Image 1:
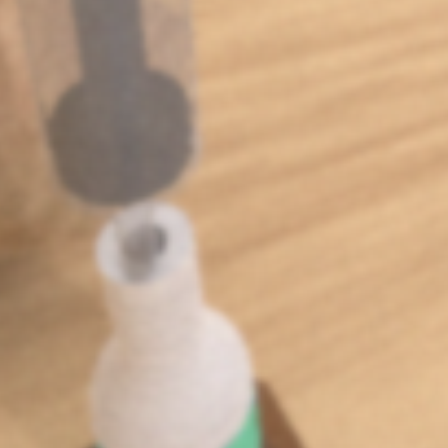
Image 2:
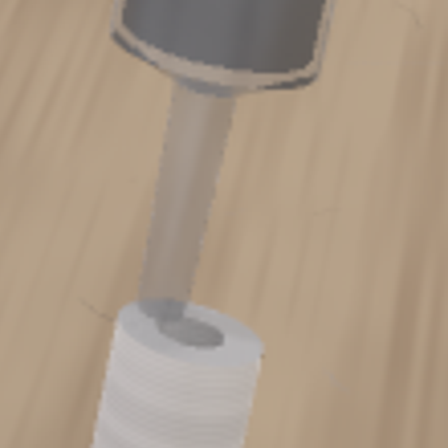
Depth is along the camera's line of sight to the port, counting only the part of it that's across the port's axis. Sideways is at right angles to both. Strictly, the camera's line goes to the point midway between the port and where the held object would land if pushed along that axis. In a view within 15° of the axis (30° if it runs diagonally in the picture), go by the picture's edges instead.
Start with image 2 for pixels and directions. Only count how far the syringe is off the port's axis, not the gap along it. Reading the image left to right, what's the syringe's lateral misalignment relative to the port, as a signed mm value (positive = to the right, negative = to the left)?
-2.7 mm

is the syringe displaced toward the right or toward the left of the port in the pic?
toward the left

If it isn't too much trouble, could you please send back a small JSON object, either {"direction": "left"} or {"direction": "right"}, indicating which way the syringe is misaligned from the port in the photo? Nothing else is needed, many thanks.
{"direction": "left"}

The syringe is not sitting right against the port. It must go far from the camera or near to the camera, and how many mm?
Near to the camera, by 2.5 mm.

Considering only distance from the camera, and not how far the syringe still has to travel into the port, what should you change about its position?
Move it closer to the camera

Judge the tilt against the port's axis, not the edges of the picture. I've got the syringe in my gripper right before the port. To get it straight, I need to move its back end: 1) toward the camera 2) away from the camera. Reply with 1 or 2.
2

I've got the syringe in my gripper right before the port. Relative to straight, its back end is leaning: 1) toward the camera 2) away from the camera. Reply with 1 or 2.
1
